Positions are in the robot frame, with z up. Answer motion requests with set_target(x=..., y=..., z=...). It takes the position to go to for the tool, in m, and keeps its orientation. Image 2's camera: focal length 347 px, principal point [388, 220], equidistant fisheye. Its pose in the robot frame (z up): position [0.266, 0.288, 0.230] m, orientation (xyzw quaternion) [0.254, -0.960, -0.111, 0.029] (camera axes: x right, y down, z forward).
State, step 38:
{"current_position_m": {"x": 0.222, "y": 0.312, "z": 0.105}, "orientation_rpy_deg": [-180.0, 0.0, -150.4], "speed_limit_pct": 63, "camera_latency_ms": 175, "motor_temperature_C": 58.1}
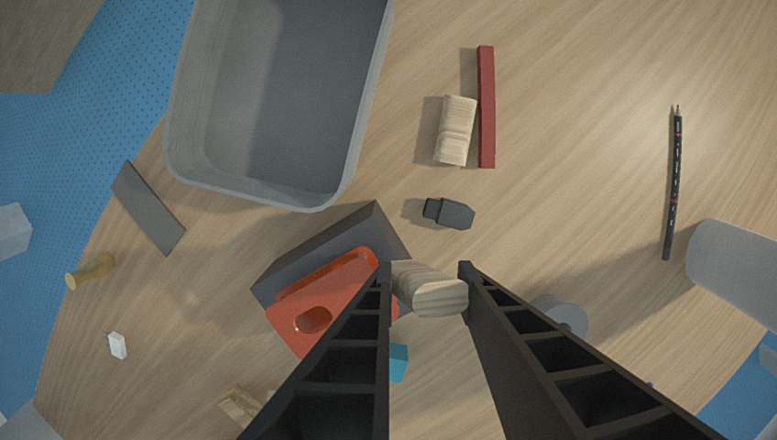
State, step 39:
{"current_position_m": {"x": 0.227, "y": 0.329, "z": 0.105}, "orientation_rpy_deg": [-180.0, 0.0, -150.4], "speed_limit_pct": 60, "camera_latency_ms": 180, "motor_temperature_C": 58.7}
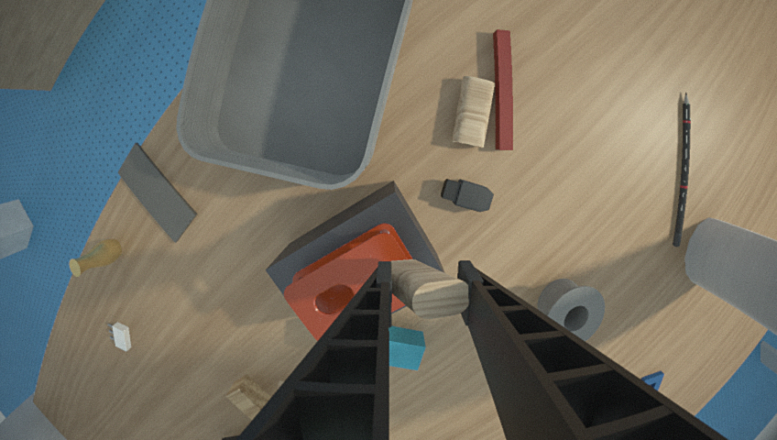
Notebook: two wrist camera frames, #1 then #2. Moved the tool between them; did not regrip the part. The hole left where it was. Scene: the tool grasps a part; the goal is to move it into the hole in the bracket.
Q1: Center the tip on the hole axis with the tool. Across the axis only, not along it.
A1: set_target(x=0.246, y=0.363, z=0.105)
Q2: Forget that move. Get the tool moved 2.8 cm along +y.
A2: set_target(x=0.227, y=0.357, z=0.105)
